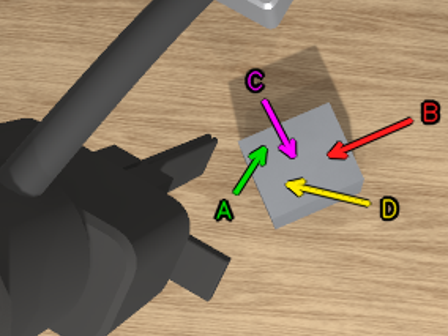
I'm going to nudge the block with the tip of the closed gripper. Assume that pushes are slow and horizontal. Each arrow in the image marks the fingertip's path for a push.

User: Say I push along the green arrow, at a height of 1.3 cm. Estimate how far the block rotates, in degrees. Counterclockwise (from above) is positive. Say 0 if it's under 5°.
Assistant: -29

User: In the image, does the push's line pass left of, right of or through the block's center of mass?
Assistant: Left of it

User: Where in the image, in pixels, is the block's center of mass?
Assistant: [301, 167]

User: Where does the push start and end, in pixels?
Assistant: From [236, 192] to [263, 149]
